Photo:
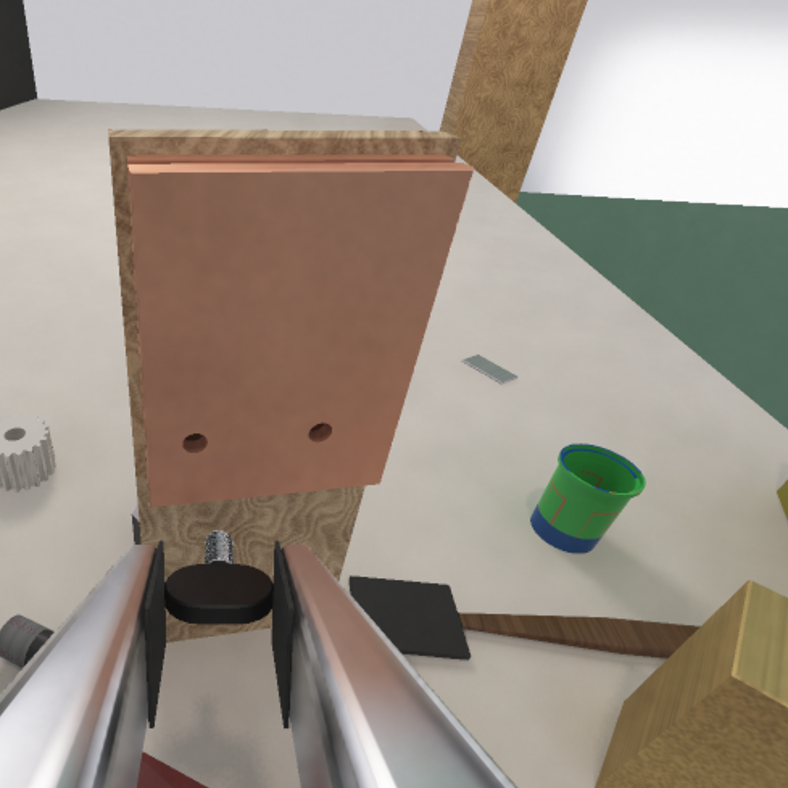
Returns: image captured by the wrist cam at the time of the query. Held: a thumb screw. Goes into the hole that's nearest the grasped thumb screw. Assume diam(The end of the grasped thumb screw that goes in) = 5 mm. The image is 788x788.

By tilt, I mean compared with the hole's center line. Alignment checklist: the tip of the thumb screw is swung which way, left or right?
right
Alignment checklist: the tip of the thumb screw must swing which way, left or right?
left
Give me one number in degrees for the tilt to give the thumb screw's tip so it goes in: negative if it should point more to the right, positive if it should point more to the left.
+6°
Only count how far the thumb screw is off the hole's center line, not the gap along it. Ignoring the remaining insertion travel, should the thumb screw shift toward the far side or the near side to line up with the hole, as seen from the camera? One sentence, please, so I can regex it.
It should shift toward the far side.
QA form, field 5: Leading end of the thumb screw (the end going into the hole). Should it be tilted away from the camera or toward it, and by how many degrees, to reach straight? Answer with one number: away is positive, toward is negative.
-24°
